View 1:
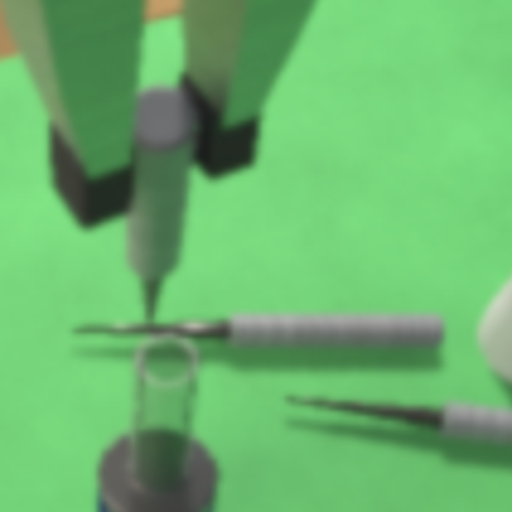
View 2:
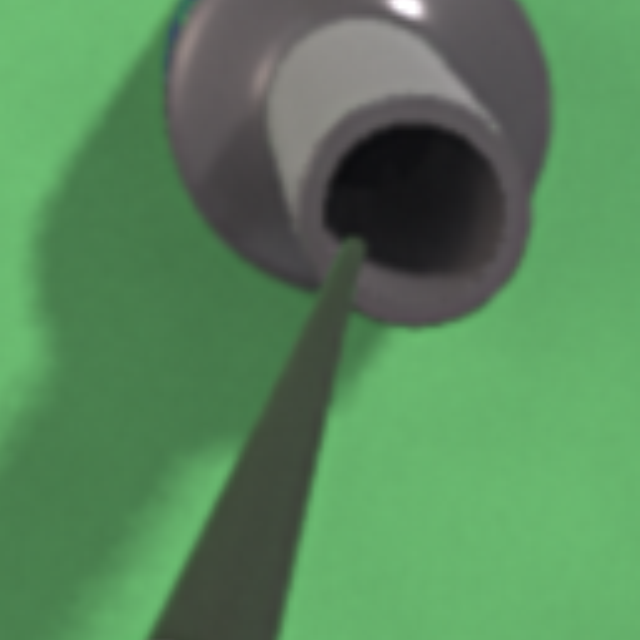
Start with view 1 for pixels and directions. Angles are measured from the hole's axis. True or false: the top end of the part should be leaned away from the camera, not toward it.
True
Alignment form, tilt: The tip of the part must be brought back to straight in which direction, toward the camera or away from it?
The tip must be brought back 22.1° toward the camera.
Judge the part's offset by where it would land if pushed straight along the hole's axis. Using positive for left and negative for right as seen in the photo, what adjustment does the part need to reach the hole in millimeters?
-4.7 mm
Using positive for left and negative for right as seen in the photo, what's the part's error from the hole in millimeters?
+4.7 mm
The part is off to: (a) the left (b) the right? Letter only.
a
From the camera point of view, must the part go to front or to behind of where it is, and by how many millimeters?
To behind, 2.5 mm
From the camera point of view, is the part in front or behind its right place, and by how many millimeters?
In front, 2.5 mm
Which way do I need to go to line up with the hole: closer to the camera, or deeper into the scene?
Deeper into the scene.
